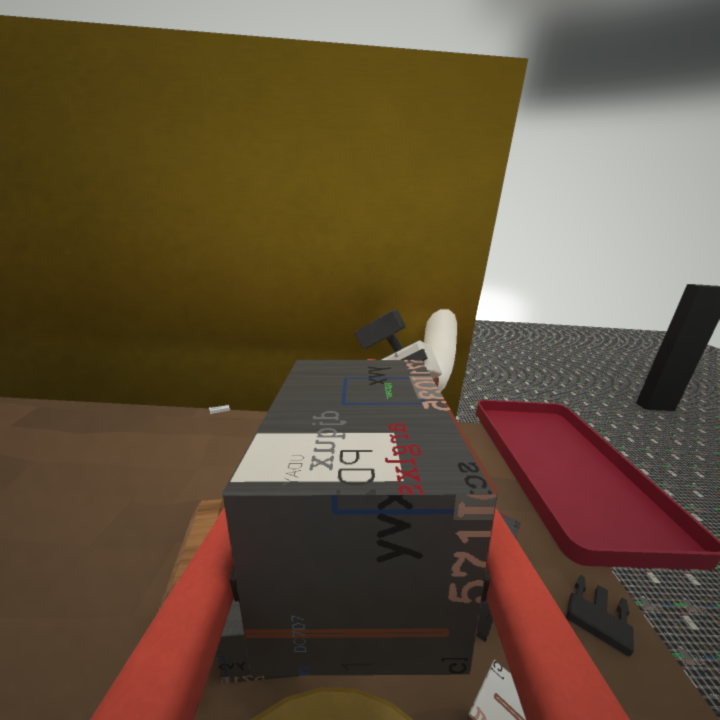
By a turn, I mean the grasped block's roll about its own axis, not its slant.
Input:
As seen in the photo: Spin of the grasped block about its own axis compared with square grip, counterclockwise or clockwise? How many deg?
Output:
0°
